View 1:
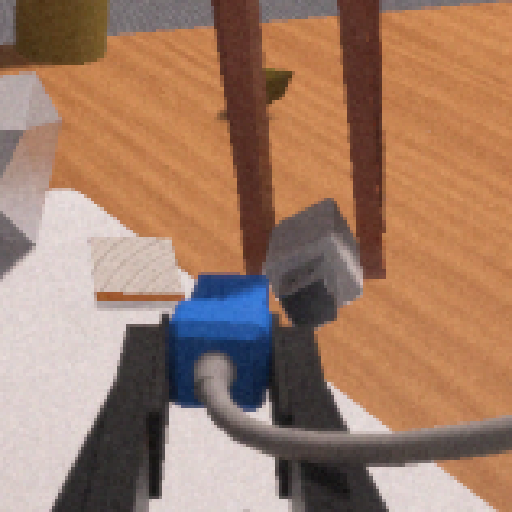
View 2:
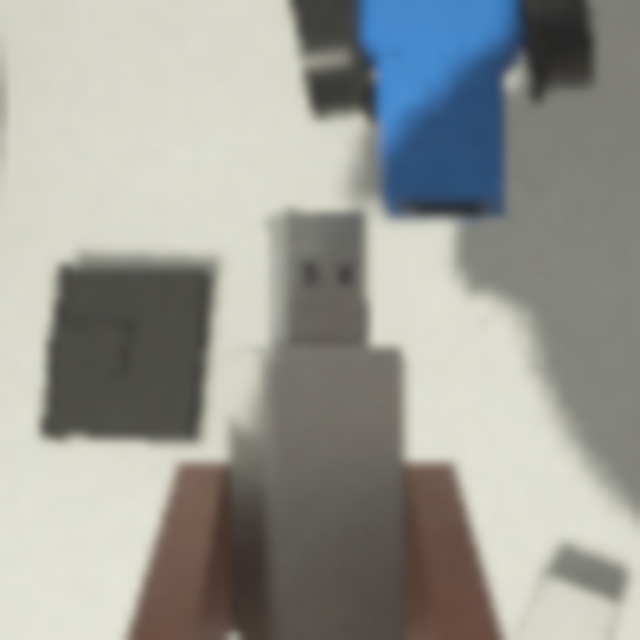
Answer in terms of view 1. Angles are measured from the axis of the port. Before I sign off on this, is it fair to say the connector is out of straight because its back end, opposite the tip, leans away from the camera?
Yes
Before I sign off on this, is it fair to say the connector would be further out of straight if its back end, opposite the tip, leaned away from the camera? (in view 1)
Yes
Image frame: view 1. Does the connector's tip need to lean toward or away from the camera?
It needs to lean away from the camera.
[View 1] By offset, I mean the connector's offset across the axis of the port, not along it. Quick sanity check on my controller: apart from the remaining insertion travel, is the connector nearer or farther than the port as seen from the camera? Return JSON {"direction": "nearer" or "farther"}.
{"direction": "nearer"}
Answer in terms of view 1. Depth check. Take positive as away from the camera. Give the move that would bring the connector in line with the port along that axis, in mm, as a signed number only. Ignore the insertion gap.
+2.0
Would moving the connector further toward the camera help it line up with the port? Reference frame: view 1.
No
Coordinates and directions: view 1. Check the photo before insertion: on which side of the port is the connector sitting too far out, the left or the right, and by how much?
The right, 12.0 mm
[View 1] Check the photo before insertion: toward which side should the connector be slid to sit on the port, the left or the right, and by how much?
The left, 12.0 mm
